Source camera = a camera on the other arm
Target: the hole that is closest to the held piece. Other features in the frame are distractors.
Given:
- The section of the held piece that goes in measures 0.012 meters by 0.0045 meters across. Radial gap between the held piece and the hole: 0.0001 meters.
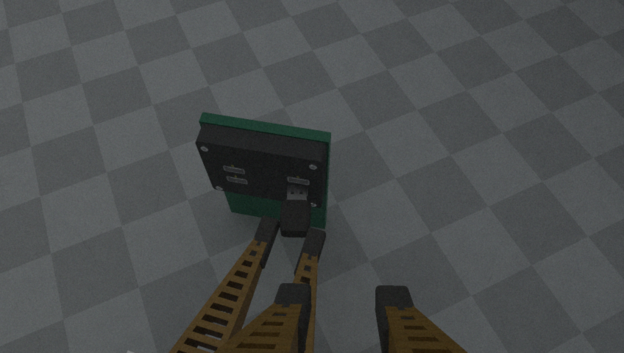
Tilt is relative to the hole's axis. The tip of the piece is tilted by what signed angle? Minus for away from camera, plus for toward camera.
-8°
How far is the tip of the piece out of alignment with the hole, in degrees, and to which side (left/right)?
8 degrees, left
